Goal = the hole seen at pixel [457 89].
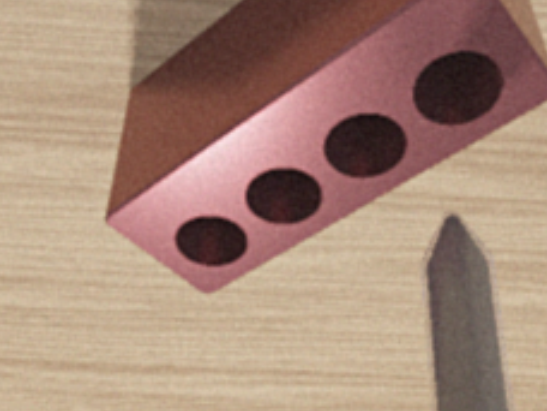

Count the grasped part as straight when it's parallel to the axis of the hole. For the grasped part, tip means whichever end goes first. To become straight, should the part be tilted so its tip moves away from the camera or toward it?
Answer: It should be tilted so its tip moves away from the camera.
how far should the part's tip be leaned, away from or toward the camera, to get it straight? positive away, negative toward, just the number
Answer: +2.7°
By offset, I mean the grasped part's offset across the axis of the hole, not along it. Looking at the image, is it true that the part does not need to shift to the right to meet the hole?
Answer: No
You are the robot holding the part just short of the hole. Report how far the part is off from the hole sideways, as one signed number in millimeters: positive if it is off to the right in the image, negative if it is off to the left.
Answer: -4.9 mm
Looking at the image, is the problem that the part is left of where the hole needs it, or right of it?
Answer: It's left of it.
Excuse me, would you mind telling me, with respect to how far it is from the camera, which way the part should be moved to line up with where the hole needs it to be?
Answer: Nearer the camera
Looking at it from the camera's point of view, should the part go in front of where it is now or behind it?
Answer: front
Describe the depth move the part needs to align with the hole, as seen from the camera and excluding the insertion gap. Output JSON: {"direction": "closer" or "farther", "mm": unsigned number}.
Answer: {"direction": "closer", "mm": 11.1}
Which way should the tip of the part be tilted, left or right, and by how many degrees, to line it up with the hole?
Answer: Left, 2.9 degrees
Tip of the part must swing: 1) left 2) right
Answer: 1
